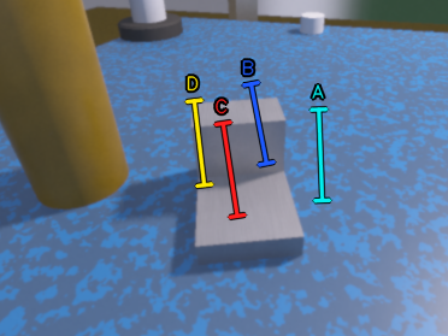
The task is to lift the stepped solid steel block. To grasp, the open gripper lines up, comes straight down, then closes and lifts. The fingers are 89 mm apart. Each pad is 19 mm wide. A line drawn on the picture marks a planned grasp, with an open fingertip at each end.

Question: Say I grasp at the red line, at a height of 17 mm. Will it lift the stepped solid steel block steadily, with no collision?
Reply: Yes
